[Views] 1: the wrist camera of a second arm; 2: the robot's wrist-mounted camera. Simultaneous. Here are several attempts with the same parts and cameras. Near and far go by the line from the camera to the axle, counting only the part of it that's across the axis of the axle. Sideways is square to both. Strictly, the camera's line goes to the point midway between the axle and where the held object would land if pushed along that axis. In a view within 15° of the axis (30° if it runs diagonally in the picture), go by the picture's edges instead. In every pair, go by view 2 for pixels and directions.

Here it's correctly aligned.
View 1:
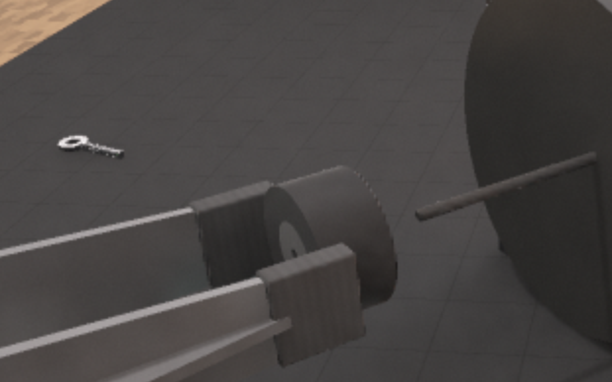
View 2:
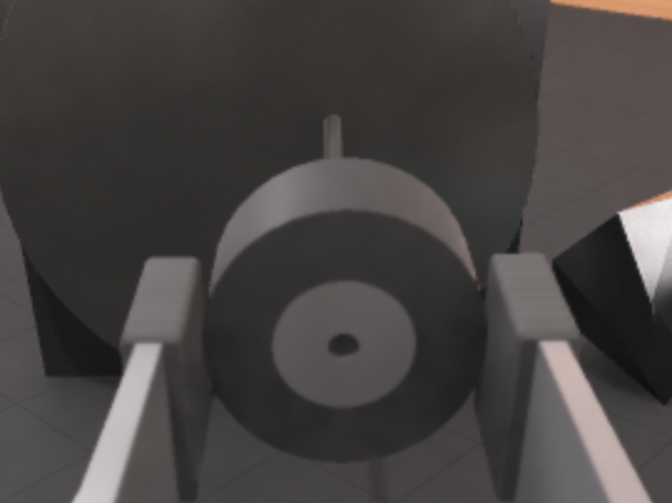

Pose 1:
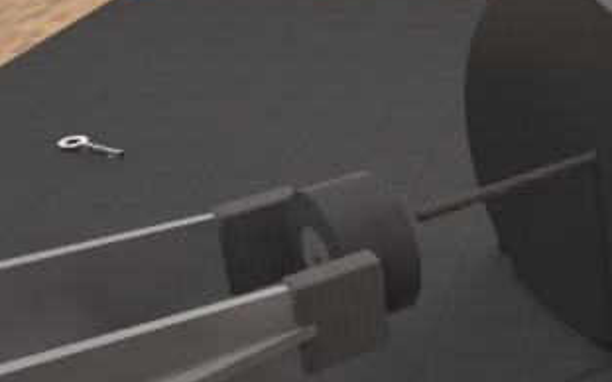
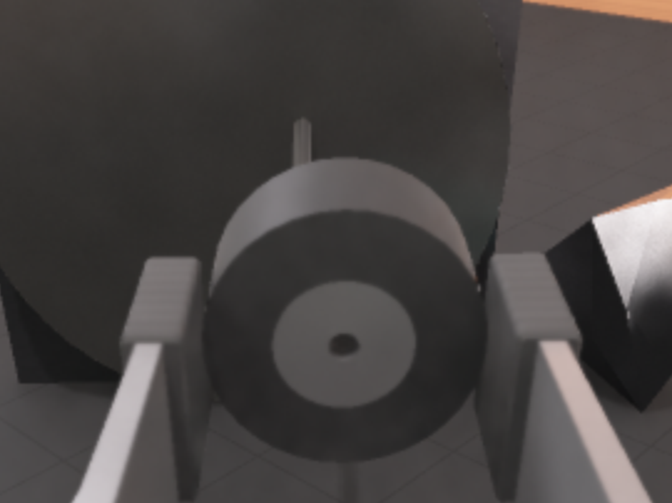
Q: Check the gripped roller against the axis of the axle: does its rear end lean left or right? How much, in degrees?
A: 0°

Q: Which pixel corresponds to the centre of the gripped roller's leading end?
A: [340, 282]

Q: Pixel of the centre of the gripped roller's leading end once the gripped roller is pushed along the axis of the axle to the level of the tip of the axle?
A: [338, 246]

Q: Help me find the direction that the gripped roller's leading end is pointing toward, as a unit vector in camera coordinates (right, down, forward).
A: [0.04, -0.59, 0.80]

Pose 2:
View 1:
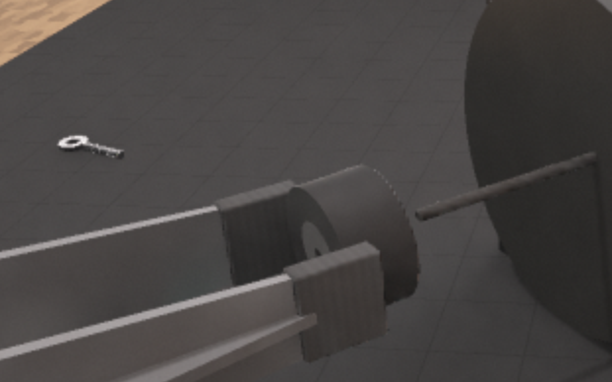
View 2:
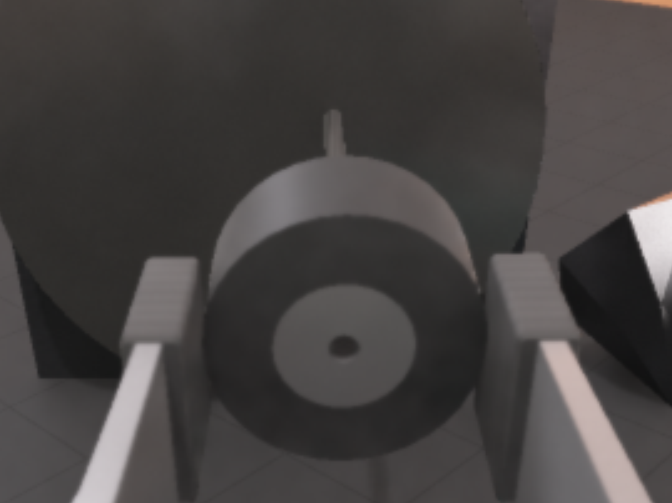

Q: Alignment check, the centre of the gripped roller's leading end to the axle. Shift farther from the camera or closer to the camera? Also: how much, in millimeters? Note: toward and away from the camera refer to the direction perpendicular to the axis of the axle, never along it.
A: Closer, 1.3 mm

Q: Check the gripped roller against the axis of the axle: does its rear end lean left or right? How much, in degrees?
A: 0°

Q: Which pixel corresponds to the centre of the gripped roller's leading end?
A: [339, 278]

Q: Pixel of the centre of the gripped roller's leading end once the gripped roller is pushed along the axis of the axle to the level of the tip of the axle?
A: [338, 249]

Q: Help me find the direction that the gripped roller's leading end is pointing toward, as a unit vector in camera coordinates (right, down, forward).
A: [0.03, -0.63, 0.77]

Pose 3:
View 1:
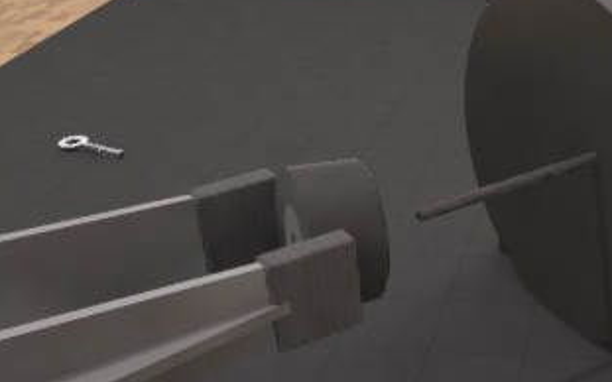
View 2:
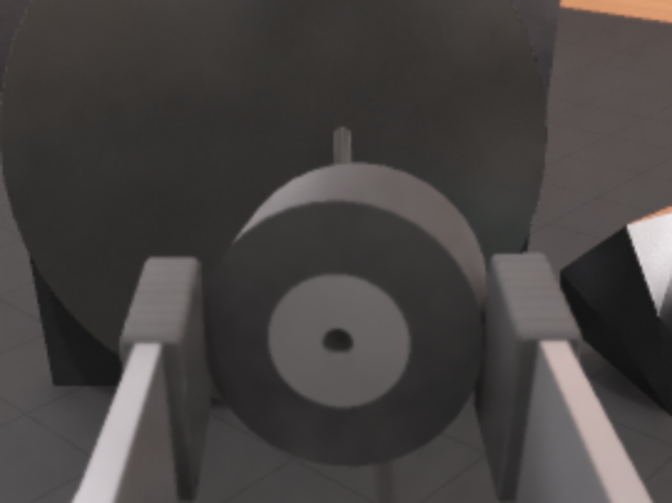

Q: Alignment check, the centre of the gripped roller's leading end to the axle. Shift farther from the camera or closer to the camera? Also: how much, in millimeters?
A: Farther, 1.2 mm

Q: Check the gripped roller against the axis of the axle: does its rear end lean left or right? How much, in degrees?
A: Left, 9°

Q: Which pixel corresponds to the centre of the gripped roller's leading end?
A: [358, 291]

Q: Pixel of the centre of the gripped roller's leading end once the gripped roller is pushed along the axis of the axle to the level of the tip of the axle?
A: [354, 248]

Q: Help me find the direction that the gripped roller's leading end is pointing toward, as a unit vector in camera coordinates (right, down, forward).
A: [0.21, -0.51, 0.83]

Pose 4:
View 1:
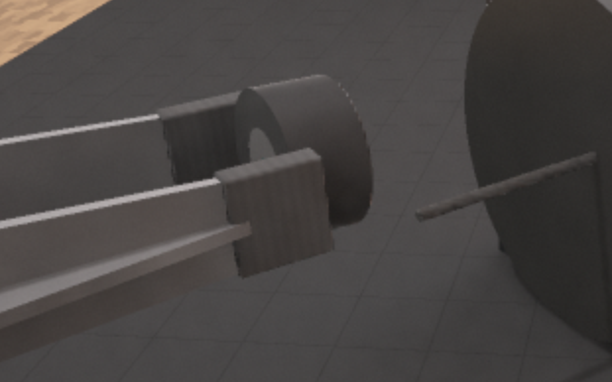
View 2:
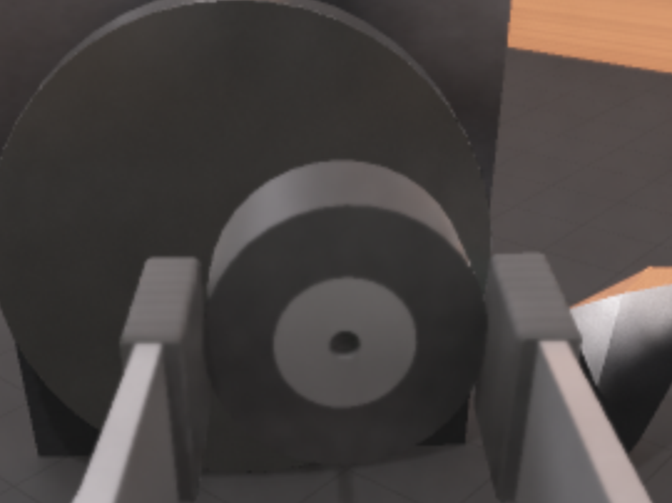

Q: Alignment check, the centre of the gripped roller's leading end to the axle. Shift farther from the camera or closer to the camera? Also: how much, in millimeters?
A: Farther, 24.9 mm

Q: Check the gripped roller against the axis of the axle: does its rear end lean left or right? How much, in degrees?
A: 0°

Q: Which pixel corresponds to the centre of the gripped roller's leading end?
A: [336, 286]

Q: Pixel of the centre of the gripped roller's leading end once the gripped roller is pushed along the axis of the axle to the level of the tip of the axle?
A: [328, 231]

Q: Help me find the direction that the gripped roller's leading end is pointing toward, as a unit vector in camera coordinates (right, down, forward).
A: [0.00, -0.56, 0.83]

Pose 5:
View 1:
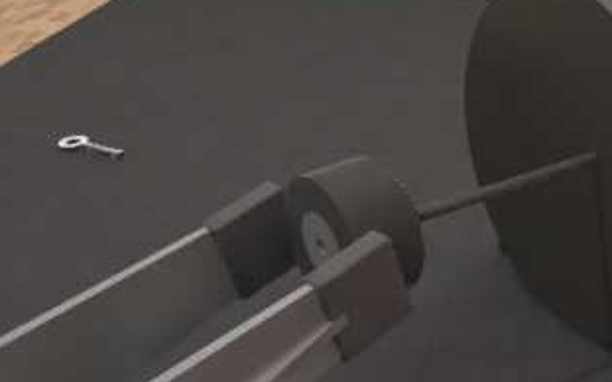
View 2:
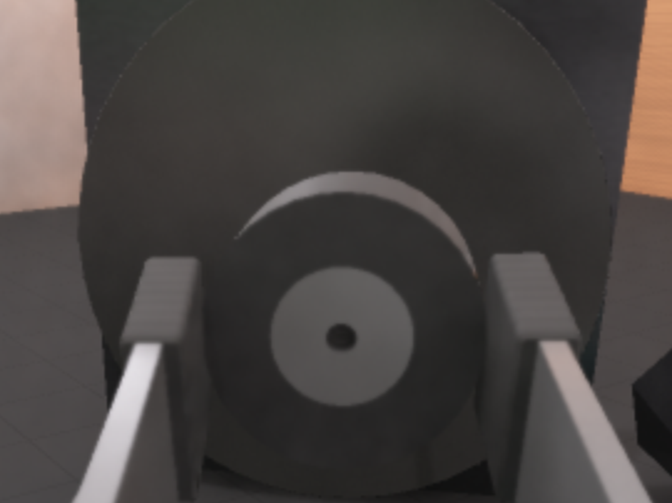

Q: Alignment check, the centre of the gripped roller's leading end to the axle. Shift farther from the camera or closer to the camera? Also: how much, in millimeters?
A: Farther, 0.6 mm

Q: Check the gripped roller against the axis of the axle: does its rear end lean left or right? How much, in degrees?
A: Right, 5°

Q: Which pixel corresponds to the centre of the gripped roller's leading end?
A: [349, 301]

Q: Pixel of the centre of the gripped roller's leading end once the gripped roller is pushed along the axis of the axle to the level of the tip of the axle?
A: [358, 285]

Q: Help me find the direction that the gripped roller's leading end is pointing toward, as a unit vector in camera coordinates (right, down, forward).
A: [0.12, -0.41, 0.90]
